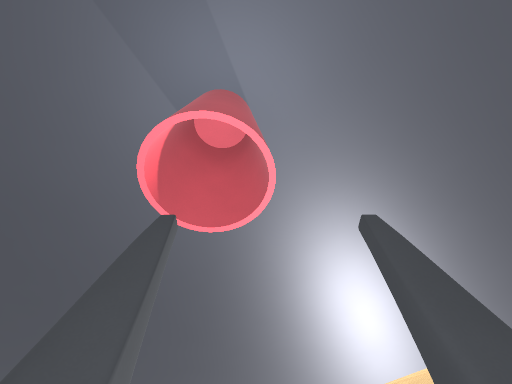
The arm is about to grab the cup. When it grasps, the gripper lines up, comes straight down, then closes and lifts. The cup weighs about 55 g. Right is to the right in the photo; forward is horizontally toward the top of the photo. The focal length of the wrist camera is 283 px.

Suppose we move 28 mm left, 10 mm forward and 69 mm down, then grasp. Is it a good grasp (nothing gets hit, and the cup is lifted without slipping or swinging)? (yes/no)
yes

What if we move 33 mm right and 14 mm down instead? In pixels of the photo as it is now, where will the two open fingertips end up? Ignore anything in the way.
[250, 202] and [414, 202]

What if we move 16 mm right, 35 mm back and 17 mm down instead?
[221, 251] and [365, 251]

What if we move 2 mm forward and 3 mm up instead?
[175, 222] and [362, 221]
